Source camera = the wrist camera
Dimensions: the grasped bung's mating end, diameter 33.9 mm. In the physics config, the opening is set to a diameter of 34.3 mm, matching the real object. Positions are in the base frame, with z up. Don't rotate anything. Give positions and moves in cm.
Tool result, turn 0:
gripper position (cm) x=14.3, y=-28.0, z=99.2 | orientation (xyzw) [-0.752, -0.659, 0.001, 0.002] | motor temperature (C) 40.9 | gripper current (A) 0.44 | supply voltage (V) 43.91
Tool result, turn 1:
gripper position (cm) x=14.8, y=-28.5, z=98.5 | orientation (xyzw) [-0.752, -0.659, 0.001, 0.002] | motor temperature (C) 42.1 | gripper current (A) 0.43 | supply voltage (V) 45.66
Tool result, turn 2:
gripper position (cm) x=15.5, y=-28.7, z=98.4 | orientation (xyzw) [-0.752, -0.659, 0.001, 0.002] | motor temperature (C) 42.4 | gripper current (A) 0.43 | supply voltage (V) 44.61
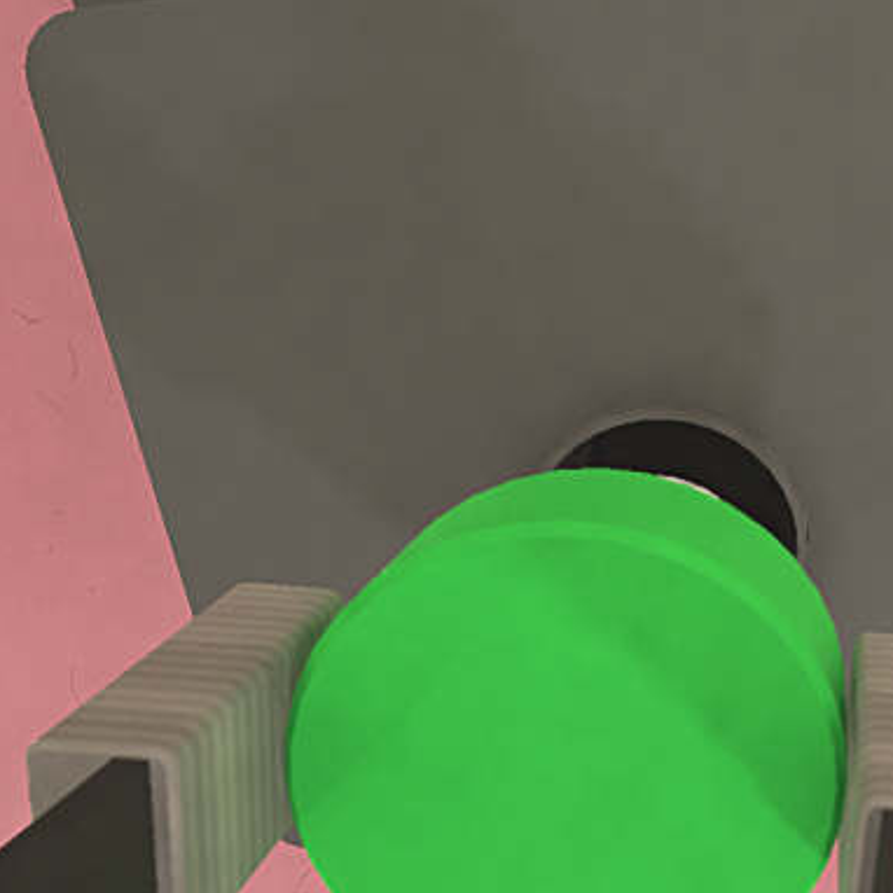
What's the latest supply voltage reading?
44.61 V

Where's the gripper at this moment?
x=15.5, y=-28.7, z=98.4

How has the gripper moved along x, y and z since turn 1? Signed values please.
x=0.7, y=-0.2, z=-0.1
